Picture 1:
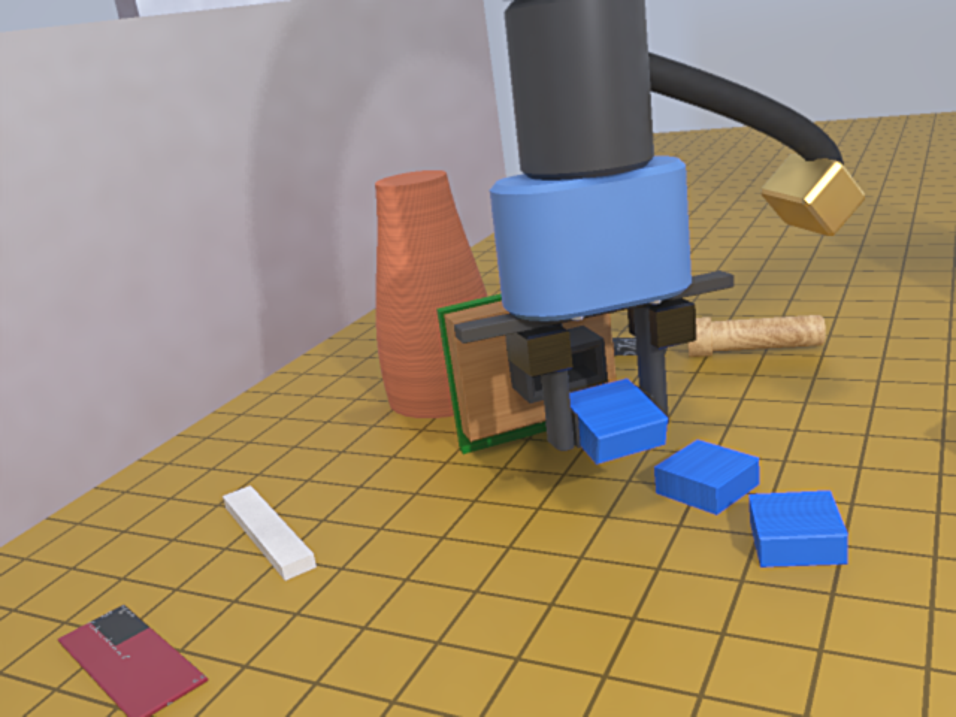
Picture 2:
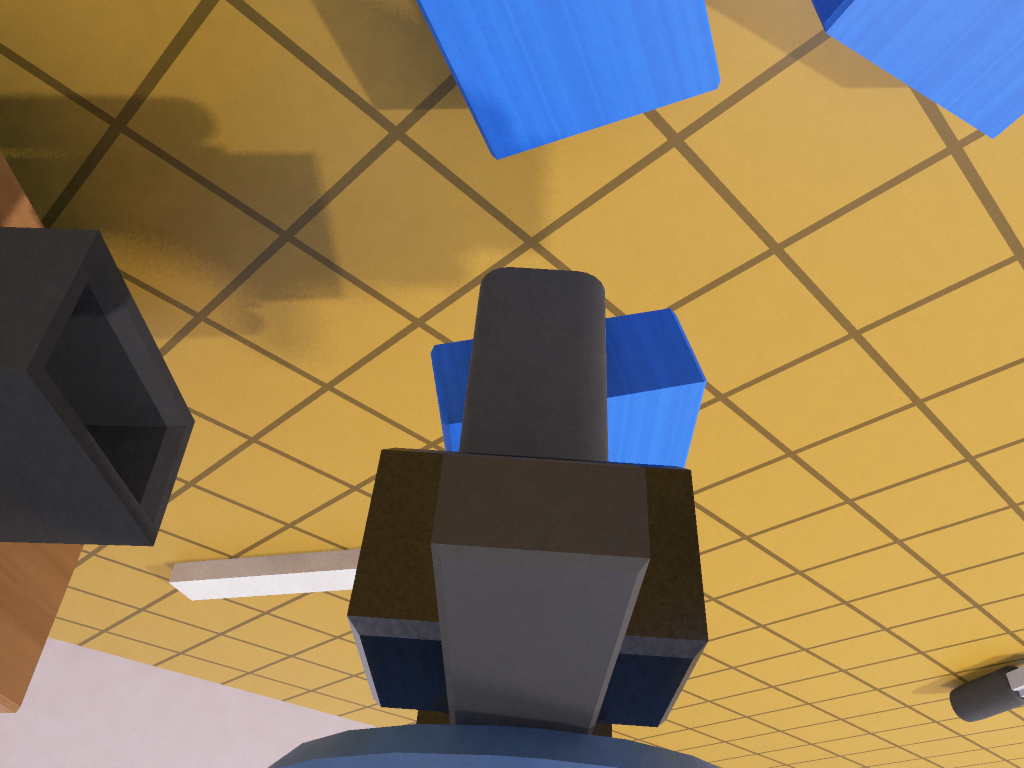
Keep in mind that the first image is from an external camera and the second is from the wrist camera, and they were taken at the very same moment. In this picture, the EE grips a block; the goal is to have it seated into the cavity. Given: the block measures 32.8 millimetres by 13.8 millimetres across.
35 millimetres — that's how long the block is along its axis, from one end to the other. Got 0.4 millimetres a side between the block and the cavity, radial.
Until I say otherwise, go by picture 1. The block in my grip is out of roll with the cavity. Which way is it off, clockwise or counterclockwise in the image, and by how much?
Clockwise, by 2°.

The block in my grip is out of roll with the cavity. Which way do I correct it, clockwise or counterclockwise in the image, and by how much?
Counterclockwise, by 2°.

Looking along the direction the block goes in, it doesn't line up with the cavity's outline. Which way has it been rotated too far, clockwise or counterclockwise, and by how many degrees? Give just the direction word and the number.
clockwise 2

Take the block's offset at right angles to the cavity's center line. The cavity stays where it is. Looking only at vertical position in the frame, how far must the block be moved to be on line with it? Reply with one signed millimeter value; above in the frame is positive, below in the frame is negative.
-2.3 mm

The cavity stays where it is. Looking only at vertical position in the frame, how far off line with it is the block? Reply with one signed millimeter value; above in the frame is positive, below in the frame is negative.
+2.3 mm

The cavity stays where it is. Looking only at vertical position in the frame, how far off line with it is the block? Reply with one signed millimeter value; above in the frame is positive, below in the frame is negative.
+2.3 mm

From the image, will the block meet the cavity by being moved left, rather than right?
No

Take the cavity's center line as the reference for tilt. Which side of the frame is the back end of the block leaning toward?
Right

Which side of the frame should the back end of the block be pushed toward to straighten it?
Left

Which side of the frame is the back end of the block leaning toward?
Right

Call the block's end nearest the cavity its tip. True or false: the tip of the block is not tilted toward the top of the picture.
False

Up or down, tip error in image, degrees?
Up 12°

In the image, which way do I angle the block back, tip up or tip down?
Tip down
